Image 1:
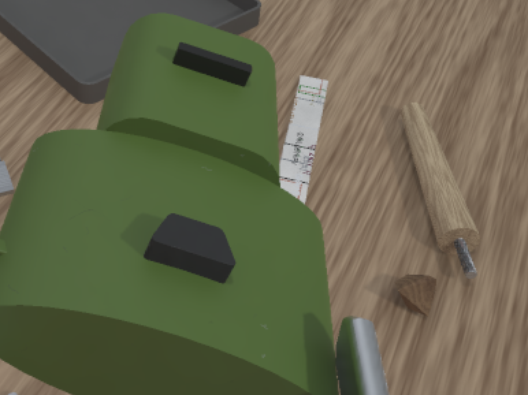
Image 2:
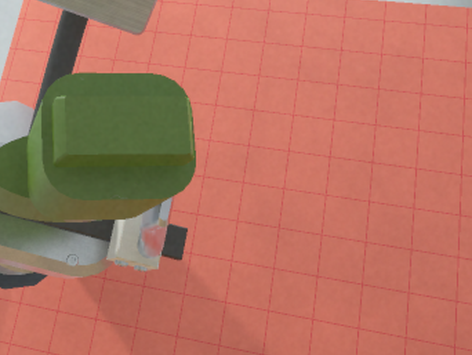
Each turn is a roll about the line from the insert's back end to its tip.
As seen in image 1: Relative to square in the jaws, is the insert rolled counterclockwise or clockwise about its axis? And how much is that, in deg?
Clockwise, 15°
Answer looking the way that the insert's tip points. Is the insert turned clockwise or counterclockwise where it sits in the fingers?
Clockwise
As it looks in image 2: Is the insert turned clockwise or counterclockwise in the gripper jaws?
Counterclockwise
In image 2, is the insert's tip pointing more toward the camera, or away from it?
Toward
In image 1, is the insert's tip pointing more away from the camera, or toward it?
Away
